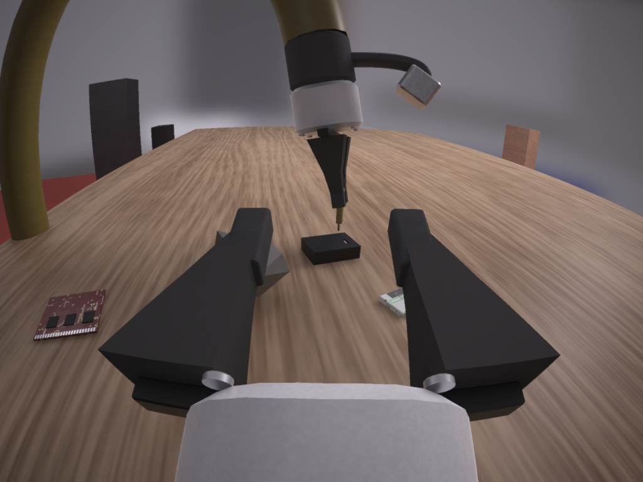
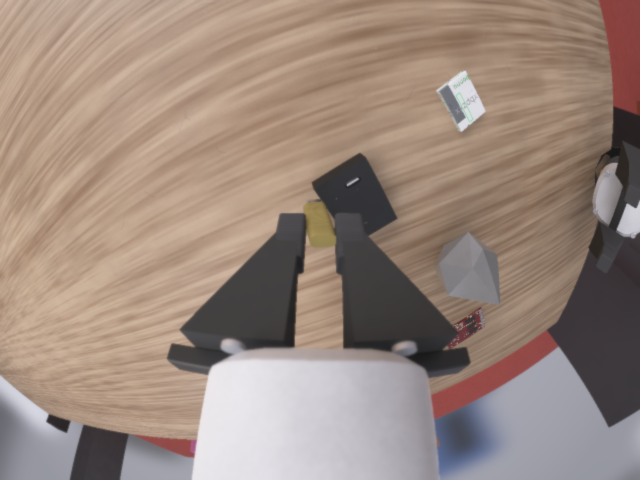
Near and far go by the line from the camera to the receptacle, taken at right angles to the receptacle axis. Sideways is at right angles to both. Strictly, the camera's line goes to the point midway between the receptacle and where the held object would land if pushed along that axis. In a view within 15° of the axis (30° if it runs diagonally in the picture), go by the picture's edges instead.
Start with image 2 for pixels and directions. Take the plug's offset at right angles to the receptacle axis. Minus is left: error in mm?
-22.4 mm
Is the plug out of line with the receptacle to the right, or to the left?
left
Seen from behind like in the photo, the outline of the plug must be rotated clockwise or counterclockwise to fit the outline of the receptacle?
counterclockwise
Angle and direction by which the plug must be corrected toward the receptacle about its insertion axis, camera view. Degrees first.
32° counterclockwise
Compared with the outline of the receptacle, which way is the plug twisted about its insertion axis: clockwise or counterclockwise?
It's twisted clockwise.
